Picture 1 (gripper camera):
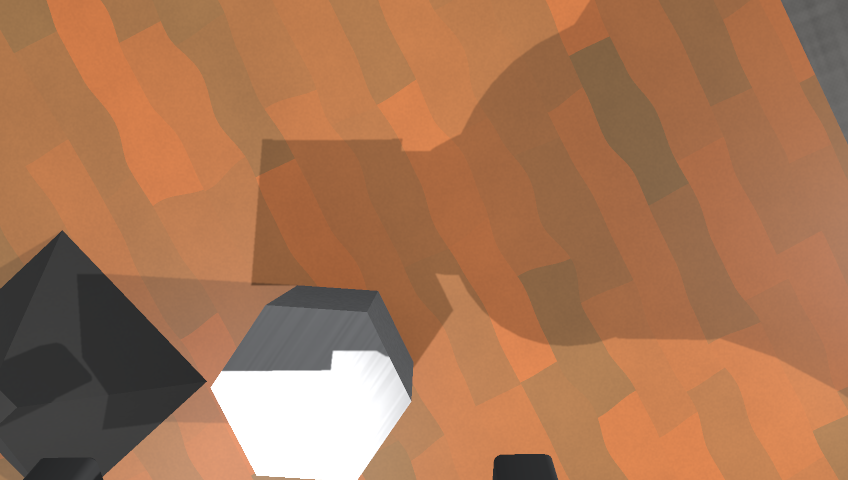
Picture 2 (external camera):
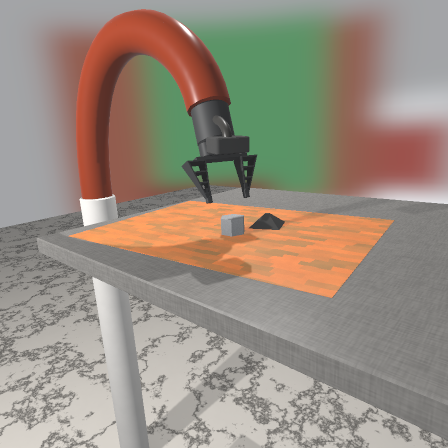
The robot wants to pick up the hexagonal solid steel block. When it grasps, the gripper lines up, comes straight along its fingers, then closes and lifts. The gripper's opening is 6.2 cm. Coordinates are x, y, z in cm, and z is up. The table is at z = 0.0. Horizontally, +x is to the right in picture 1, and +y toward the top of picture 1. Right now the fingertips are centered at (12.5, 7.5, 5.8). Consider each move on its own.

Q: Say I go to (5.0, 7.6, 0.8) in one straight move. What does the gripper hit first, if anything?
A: The hexagonal solid steel block

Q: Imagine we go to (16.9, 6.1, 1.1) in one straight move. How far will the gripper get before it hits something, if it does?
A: About 4.0 cm

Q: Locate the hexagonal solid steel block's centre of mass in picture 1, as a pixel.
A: (323, 373)

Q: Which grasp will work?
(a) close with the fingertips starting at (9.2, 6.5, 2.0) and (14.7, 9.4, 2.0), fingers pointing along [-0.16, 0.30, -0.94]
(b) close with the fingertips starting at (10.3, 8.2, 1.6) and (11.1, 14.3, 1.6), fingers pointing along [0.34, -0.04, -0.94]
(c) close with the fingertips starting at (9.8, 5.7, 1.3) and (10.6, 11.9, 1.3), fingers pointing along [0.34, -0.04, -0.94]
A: (a)

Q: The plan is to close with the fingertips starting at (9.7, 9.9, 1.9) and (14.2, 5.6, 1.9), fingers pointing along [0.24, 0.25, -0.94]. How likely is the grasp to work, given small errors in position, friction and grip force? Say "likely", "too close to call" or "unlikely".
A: likely

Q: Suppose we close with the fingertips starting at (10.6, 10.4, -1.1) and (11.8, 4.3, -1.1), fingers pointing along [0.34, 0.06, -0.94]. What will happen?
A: A finger hits the table on the way in.
